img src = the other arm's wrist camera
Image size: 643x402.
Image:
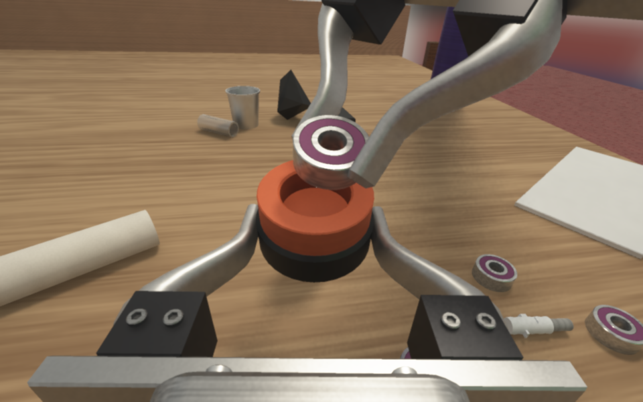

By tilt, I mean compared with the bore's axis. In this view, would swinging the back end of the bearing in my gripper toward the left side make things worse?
No
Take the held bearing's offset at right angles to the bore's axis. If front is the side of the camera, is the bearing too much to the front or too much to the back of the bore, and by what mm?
Too much to the back, 4 mm.
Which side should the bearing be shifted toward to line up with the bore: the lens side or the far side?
the lens side
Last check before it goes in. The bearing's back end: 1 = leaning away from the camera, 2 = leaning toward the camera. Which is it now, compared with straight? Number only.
2
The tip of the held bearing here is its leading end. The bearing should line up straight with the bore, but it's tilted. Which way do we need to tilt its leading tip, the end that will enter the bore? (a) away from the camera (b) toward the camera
b
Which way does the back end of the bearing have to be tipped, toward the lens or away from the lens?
Away from the lens
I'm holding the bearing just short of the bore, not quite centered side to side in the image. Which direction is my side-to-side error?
Rightward.
